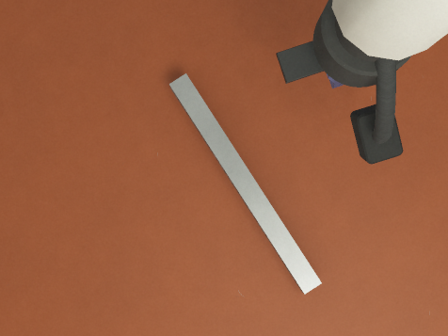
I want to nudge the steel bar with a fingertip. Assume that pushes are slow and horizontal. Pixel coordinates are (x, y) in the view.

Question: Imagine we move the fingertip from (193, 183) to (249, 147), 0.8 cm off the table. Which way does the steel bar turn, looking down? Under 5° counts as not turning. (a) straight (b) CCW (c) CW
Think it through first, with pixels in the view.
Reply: In the view, it goes mostly right.
The center of mass is at (244, 183).
The push's line passes above the center of mass.
Pushing right, above the center of mass, turns it clockwise.
Answer: c
